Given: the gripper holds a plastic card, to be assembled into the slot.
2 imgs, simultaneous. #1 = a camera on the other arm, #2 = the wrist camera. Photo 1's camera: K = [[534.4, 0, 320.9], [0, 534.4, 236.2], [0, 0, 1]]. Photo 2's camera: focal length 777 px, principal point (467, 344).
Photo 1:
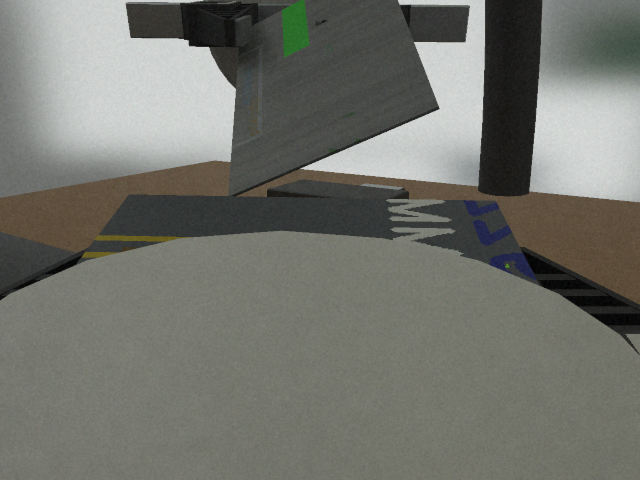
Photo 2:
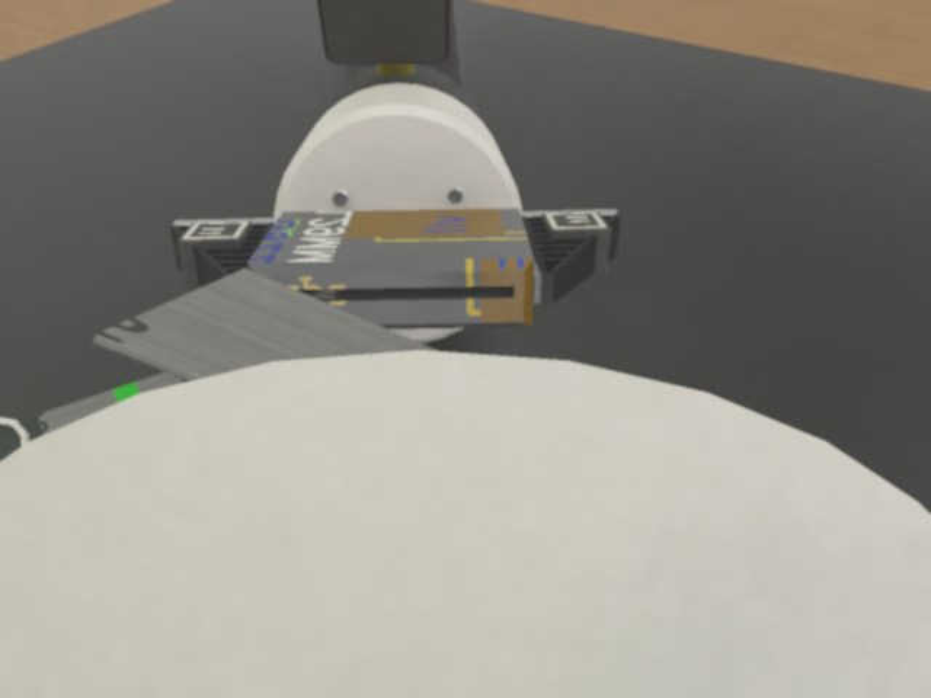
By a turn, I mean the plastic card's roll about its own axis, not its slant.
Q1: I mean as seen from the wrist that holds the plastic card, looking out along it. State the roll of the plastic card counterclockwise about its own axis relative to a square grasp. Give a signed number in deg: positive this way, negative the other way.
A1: -25
